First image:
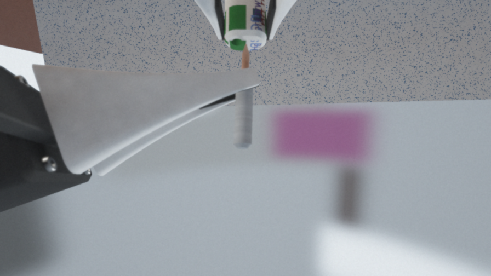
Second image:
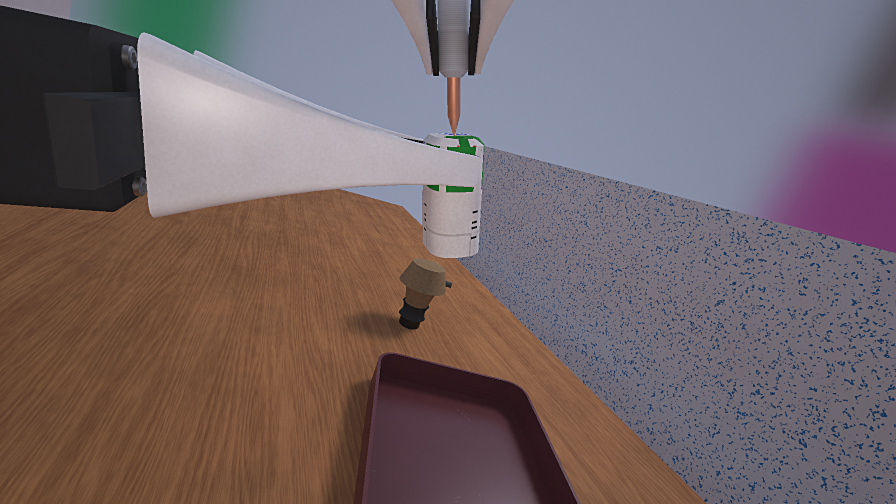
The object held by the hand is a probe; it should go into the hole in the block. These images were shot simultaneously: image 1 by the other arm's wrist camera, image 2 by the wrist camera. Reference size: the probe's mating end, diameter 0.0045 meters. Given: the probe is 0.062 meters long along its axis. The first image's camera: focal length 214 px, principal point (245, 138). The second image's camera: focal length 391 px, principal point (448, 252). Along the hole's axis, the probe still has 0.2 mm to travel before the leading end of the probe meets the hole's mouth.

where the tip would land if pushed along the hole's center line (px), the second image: (453, 135)
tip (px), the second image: (454, 135)
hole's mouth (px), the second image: (454, 137)
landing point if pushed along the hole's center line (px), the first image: (246, 44)
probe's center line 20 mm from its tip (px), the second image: (453, 72)
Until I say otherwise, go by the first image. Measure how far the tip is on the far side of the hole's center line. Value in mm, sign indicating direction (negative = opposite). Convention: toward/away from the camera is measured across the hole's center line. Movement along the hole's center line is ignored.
1.7
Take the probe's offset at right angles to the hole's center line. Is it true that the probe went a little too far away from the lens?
Yes
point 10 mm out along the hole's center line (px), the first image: (237, 58)
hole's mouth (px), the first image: (237, 42)
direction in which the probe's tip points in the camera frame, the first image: [0.03, -0.98, 0.21]
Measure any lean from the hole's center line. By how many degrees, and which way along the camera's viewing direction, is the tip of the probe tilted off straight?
3° away from the camera
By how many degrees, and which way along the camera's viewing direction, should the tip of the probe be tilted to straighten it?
3° toward the camera
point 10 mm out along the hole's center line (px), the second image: (455, 105)
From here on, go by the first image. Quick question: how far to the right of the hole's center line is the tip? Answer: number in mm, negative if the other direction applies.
5.3
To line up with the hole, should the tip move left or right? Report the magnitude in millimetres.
5.3 mm left
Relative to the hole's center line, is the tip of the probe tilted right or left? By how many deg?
2° right
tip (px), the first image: (246, 44)
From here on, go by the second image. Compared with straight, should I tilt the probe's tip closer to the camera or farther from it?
Closer to the camera.
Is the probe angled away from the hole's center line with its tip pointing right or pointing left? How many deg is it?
2° right
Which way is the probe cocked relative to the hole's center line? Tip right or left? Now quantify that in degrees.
2° right
